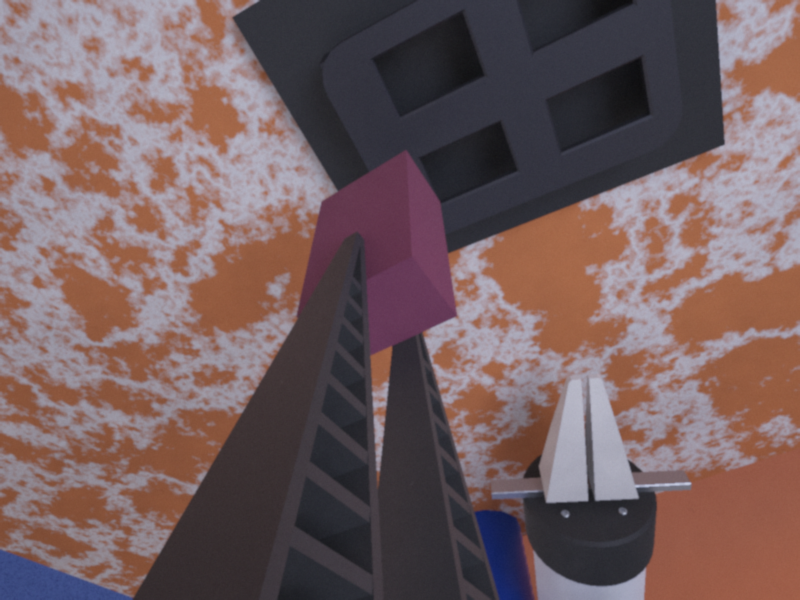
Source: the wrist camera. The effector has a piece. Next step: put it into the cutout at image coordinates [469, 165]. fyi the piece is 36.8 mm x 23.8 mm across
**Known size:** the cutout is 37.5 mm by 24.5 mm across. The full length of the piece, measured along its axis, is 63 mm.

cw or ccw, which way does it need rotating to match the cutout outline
cw
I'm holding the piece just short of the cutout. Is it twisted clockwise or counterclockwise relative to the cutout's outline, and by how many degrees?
Counterclockwise, 7 degrees.
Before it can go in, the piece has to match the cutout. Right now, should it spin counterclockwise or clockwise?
clockwise
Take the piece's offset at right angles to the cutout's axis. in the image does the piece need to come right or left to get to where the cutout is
right
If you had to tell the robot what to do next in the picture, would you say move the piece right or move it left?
I'd say move it right.
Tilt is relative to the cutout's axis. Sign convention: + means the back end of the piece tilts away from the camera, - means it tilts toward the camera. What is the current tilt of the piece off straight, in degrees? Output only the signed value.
+2
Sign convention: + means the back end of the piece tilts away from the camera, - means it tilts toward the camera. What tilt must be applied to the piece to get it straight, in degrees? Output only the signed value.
-2
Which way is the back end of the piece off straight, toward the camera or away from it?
Away from the camera, by 2°.
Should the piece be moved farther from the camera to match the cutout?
Yes
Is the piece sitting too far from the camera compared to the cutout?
No
